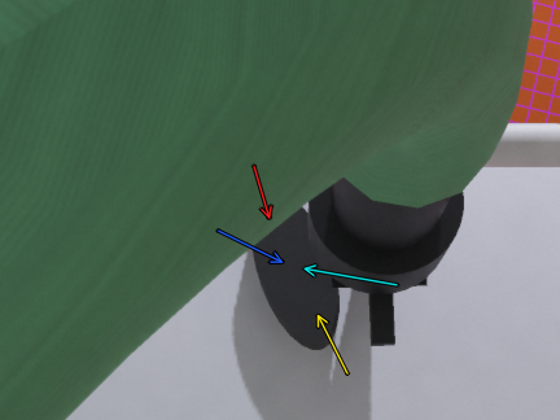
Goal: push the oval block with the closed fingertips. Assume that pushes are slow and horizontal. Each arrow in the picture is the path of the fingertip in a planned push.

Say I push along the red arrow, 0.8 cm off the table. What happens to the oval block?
It slides along with almost no turn.
